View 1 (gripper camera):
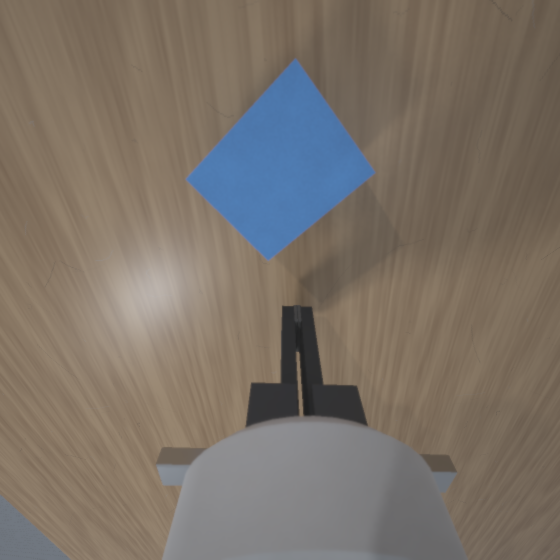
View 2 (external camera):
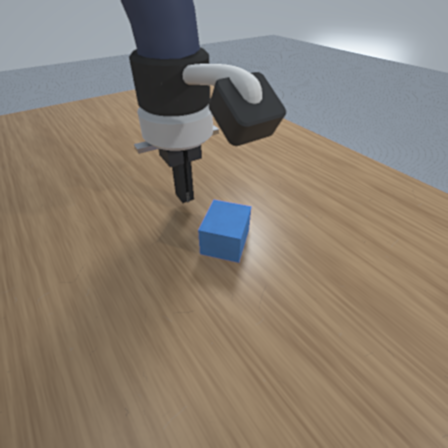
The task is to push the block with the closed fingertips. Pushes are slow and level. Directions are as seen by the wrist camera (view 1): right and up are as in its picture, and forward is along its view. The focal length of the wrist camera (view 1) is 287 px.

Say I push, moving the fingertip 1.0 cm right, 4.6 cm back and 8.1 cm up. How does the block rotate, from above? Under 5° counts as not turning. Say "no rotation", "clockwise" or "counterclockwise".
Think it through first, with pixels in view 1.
The push goes from [295, 320] to [326, 129].
In view 1, it goes mostly up.
The center of mass is at [280, 168].
The push's line passes right of the center of mass.
Pushing up, right of the center of mass, turns it counterclockwise.
Answer: counterclockwise

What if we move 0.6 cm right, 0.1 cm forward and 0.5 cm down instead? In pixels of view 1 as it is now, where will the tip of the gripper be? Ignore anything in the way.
[307, 329]
